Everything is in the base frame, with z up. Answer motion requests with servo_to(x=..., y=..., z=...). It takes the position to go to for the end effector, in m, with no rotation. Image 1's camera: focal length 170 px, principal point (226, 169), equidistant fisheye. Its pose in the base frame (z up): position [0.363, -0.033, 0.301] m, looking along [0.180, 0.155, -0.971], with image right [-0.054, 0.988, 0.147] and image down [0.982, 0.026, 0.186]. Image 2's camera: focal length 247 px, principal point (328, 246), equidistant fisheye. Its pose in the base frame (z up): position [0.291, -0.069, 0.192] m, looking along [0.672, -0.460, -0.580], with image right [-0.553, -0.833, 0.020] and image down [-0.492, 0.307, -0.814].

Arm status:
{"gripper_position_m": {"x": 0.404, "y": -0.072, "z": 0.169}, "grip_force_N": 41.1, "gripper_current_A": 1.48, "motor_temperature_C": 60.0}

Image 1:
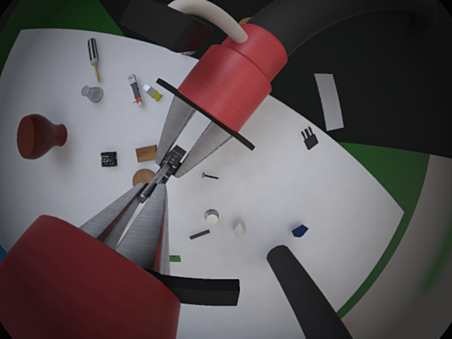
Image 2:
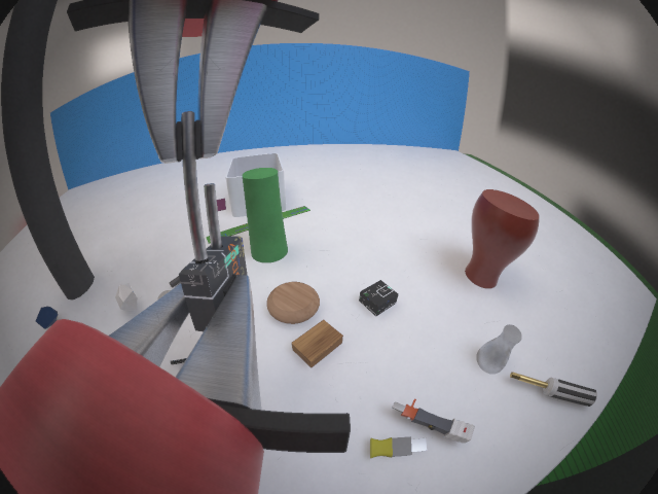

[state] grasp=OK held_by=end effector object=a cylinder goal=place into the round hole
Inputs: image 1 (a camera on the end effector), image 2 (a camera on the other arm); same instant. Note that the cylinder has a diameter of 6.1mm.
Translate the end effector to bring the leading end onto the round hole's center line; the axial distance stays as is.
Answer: servo_to(x=0.406, y=-0.072, z=0.169)
